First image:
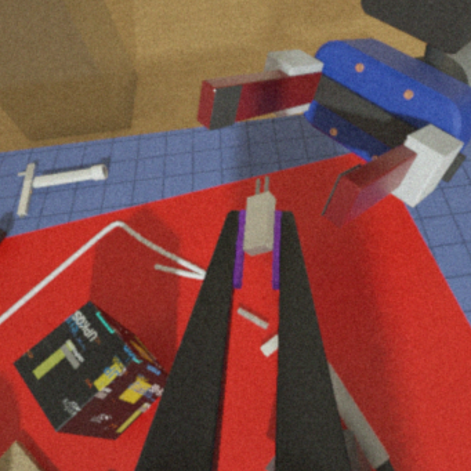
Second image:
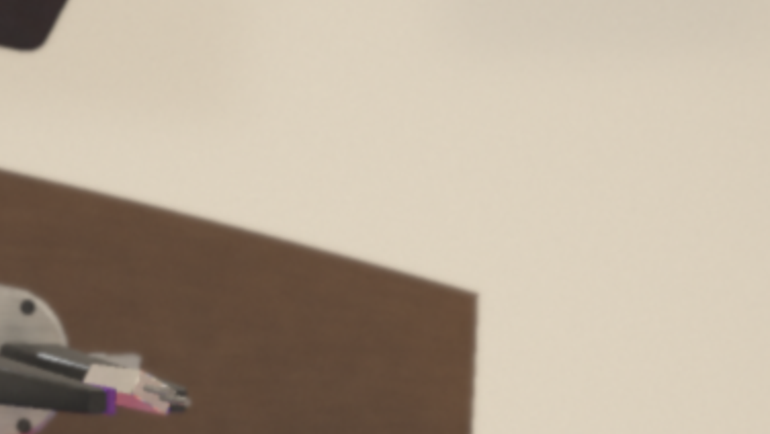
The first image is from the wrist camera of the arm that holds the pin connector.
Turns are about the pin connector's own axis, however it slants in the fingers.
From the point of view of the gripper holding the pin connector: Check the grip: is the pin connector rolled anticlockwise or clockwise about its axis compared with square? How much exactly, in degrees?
27° anticlockwise
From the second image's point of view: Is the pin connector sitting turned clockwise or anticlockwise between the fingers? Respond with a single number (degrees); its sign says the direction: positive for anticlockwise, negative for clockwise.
-27
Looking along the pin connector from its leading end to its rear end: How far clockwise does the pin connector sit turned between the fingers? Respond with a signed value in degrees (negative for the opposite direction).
27
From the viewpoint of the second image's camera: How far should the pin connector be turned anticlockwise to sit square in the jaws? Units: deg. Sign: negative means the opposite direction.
27
